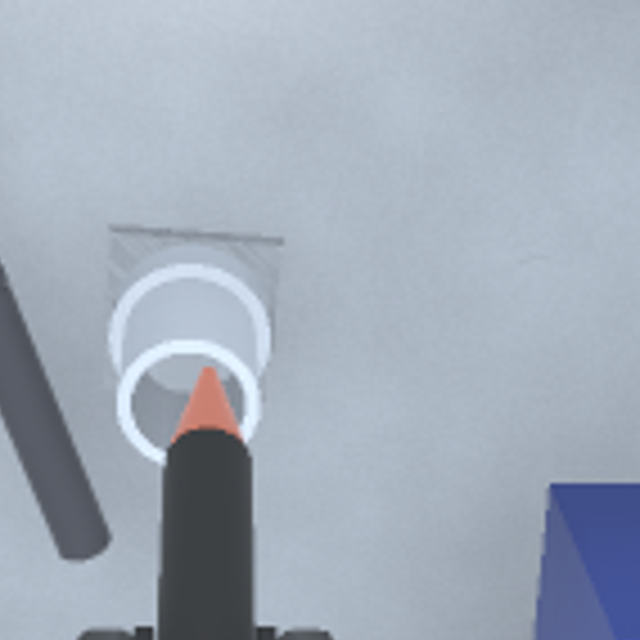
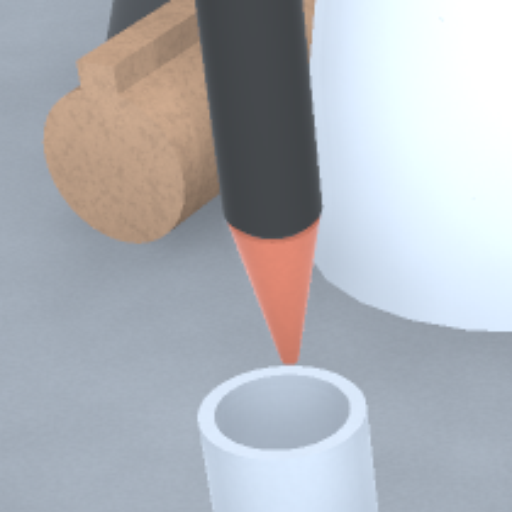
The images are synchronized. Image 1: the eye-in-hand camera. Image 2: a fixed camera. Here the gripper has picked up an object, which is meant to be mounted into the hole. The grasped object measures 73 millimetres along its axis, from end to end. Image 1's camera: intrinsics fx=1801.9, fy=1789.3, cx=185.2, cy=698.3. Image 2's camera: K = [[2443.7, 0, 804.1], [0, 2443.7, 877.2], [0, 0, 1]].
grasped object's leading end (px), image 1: [208, 373]
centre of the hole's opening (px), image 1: [188, 405]
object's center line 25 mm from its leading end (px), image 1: [207, 482]
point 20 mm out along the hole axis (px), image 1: [186, 475]
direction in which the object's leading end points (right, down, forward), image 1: [0.01, -0.67, 0.74]
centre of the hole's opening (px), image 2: [282, 411]
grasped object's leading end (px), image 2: [289, 359]
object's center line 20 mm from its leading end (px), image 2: [273, 215]
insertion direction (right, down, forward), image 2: [-0.03, 0.71, 0.70]
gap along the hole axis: 2.8 mm
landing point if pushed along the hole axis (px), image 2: [292, 379]
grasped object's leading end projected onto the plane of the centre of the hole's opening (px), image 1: [208, 364]
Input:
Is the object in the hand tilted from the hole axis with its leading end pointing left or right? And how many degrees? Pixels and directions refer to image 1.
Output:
0°
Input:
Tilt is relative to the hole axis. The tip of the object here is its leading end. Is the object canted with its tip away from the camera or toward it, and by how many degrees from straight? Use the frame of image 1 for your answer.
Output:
Tip toward the camera, 7°
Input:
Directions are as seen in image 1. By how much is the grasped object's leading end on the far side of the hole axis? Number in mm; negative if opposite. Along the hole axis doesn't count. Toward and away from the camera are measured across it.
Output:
-6.1
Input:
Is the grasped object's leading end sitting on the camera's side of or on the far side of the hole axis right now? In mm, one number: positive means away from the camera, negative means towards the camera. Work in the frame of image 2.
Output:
6.5
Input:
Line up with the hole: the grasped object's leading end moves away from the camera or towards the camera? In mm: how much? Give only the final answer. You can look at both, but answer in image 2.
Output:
6.5 mm towards
